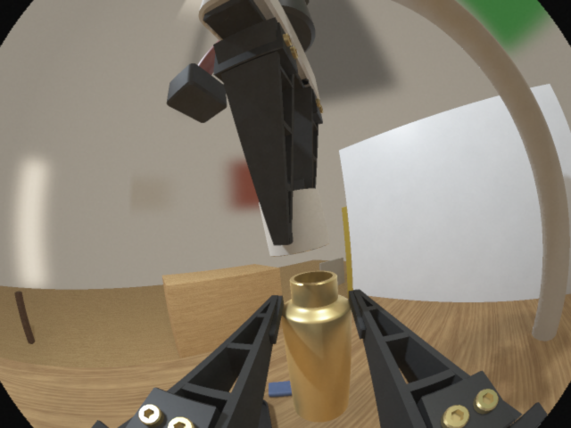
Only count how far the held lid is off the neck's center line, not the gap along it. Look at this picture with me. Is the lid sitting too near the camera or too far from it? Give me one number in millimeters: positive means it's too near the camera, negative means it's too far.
+2.7 mm

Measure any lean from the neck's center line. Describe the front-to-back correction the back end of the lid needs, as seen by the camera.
Leaning toward the camera

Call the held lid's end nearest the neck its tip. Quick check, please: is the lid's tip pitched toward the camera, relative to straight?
Yes

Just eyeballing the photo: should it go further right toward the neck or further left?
It should go further right.

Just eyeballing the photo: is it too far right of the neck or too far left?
It's too far left.

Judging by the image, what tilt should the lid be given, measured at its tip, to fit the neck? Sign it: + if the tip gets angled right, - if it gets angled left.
-6°

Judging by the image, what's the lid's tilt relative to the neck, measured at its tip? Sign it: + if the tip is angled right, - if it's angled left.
6°

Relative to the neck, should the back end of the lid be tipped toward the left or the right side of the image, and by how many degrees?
Toward the right side, 6 degrees
